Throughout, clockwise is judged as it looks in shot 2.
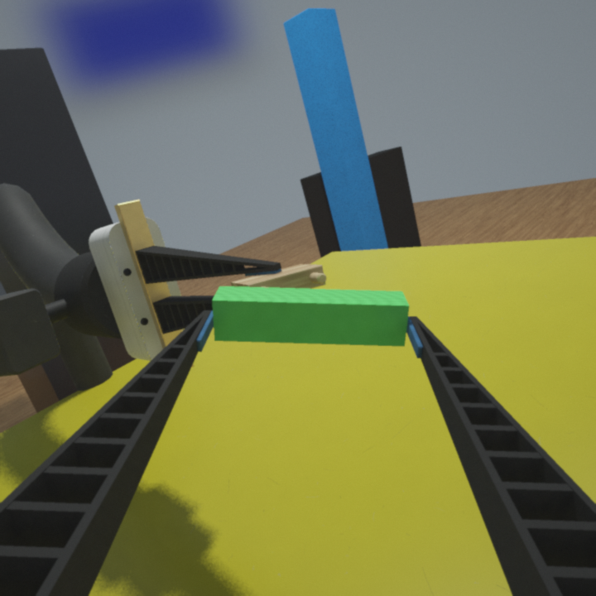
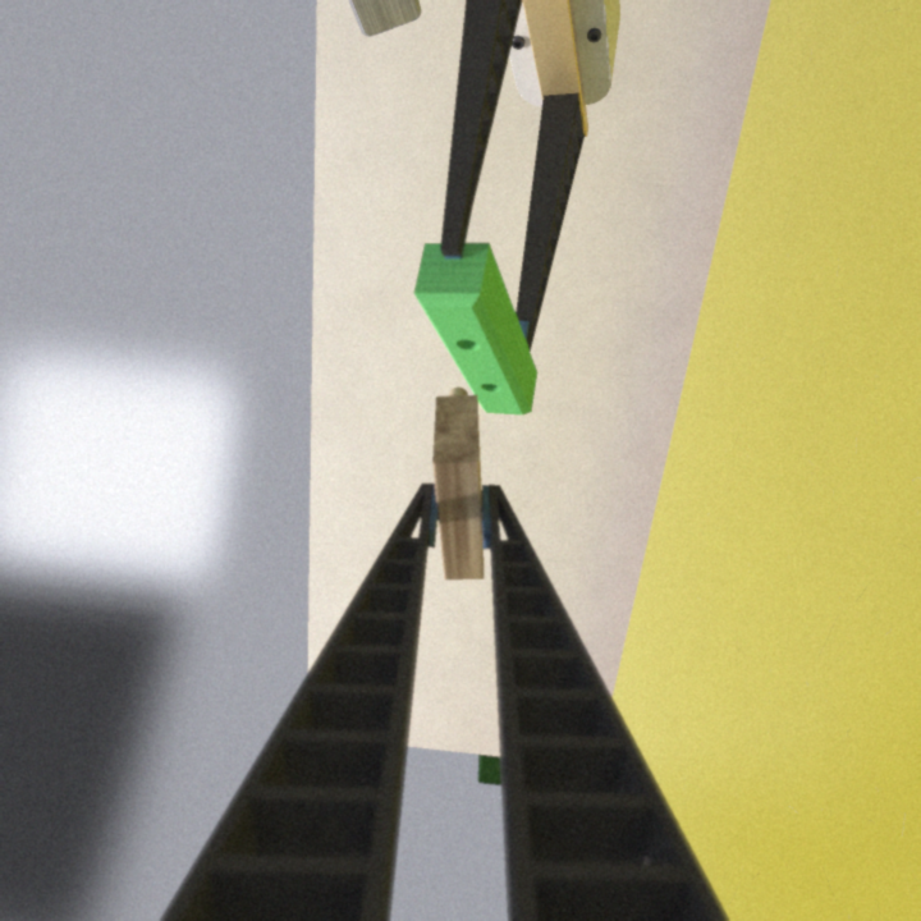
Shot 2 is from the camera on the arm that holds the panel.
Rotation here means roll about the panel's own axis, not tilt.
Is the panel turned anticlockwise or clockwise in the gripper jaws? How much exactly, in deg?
anticlockwise, 4 degrees
